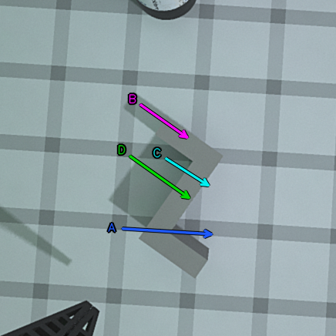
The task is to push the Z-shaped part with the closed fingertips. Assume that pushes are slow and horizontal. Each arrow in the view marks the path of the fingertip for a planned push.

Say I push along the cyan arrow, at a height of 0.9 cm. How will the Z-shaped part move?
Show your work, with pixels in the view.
The push goes from (166, 158) to (208, 185).
In the view, it goes mostly right.
The center of mass is at (183, 195).
The push's line passes above the center of mass.
Pushing right, above the center of mass, turns it clockwise.
Answer: It slides, and turns clockwise by about 30° (seen from above).
